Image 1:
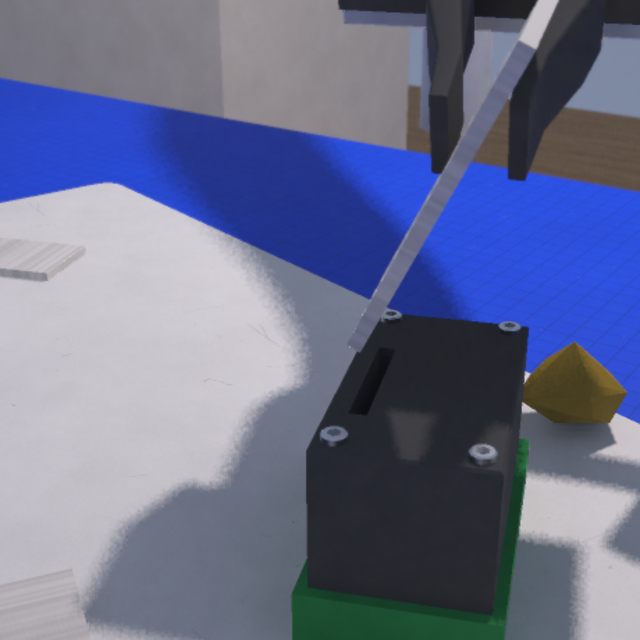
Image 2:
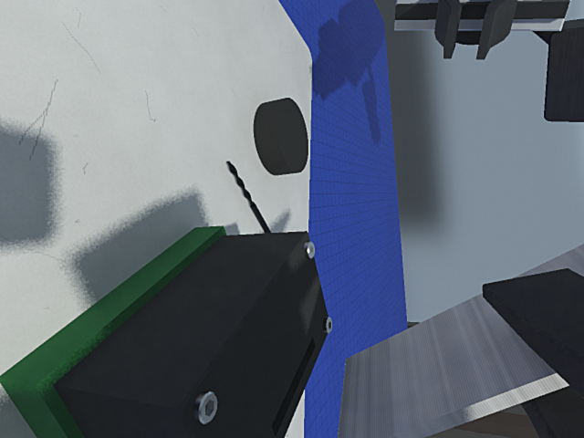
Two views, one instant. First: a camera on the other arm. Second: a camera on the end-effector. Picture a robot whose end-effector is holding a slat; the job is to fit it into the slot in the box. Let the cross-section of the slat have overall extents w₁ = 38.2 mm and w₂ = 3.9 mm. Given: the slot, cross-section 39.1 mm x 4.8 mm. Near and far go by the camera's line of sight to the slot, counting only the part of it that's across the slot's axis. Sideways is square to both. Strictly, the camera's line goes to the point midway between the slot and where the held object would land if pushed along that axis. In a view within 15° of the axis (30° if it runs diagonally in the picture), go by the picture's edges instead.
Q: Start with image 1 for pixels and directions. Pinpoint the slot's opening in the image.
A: (373, 379)

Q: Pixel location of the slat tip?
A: (374, 307)

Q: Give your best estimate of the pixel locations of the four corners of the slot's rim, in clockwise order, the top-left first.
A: (379, 347), (395, 349), (367, 415), (348, 413)

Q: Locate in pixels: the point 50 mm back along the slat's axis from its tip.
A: (459, 159)

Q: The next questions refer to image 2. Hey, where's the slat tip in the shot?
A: (344, 404)

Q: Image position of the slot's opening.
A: (296, 380)

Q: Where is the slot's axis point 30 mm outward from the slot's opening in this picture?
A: (385, 392)

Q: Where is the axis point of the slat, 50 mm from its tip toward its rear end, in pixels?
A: (501, 337)

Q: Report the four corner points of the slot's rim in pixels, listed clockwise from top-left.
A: (312, 336), (315, 346), (275, 437), (271, 426)

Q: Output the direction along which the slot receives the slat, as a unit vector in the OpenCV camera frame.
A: [-0.90, 0.06, 0.42]

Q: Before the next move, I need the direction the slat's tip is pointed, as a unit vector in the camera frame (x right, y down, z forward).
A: [-0.77, 0.53, 0.35]

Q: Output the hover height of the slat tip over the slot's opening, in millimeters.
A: 18 mm

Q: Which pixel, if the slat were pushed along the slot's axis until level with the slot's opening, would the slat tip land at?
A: (291, 396)

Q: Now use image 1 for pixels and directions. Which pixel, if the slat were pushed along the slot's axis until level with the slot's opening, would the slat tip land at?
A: (373, 369)

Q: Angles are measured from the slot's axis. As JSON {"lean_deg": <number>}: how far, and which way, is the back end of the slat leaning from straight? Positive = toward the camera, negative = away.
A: {"lean_deg": 18}

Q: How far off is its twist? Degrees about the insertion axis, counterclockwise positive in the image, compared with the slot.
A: -2

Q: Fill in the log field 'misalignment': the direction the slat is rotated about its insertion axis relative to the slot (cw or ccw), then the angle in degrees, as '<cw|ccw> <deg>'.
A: cw 2

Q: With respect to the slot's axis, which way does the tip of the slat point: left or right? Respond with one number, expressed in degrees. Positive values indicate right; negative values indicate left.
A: -22

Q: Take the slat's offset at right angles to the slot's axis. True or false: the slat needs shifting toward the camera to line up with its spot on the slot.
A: True
